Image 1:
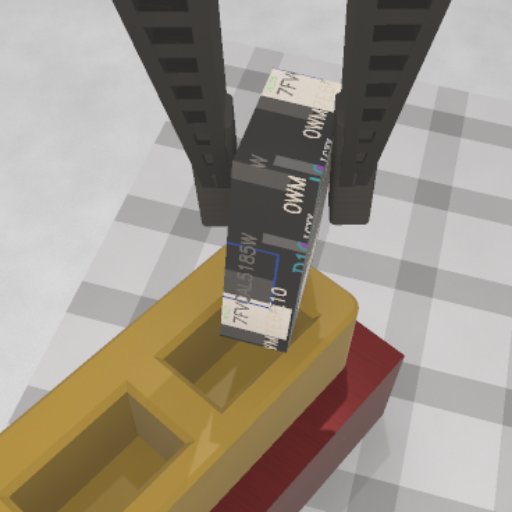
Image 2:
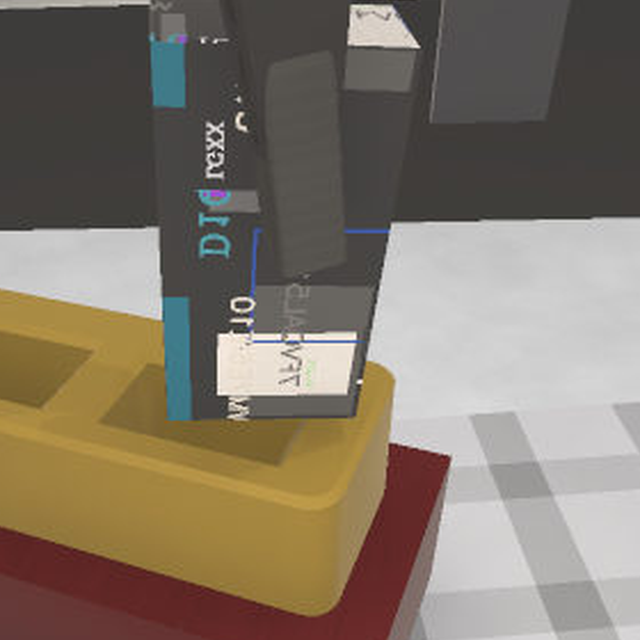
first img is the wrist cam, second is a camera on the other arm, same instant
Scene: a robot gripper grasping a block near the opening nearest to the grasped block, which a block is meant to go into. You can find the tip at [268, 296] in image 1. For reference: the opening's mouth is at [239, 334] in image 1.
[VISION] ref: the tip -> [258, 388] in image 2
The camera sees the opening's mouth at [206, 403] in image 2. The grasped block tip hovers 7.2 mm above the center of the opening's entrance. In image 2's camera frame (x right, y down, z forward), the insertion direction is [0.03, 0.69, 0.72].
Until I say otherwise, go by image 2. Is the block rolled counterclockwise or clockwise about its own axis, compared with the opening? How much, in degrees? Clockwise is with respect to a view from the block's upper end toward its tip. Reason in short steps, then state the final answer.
Across its tip, its midline runs from [167, 389] to [347, 387]
Matched to the opening, that would run from [176, 363] to [344, 414]
So it's rolled about 27° counterclockwise
Final answer: Counterclockwise, 27°
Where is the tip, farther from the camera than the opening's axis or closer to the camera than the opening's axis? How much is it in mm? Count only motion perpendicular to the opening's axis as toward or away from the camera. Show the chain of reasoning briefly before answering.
Image 2: tip at [258, 388], opening at [206, 403]
Image 1: tip at [268, 296], opening at [239, 334]
Let g be the gap along the axis, d the offset away from image 2's camera, and s the offset to the right in image 2
s ≈ 11.2 mm
In image 2 it looks 1.8 mm out along the axis: 0.79 g + 0.61 d - 0.02 s = 1.8
In image 1 it looks 8.8 mm across the axis (right is positive): -0.96 d + 0.27 s = 8.8
Solving: g = 7.2 mm, d = -6.0 mm
Final answer: Closer, 6.0 mm
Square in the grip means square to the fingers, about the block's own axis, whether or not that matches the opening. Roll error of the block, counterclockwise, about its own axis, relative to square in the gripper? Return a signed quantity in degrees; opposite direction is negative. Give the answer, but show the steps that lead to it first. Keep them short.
Across its tip, its midline runs from [167, 389] to [347, 387]
Square in the fingers, that would run from [169, 403] to [341, 374]
So it's rolled about 14° clockwise
Final answer: -14
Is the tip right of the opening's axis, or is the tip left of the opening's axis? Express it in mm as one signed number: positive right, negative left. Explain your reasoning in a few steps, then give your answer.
Tip at [258, 388], opening at [206, 403]
Gap along the axis ≈ 7.2 mm
Pushed straight in, it lands at [260, 415]
Its miss has a component of 52.3 px right
Scale that way ≈ 4.65 px/mm
Offset = 52.3 / 4.65 = 11.2 mm
Final answer: 11.2
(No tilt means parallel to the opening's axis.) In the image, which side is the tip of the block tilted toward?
Left
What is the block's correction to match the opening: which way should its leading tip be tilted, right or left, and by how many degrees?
Right, 5 degrees
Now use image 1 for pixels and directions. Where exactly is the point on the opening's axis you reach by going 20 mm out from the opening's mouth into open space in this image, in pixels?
[239, 297]
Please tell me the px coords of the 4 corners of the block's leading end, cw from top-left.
[252, 245], [312, 260], [286, 353], [220, 336]
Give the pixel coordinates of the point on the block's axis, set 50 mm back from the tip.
[286, 172]
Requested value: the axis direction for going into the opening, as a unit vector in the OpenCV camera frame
[-0.06, 0.57, 0.82]
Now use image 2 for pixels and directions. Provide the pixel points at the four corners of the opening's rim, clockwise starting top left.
[147, 355], [314, 390], [275, 458], [95, 415]
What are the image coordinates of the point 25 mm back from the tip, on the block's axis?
[265, 279]
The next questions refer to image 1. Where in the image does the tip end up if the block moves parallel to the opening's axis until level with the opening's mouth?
[267, 309]
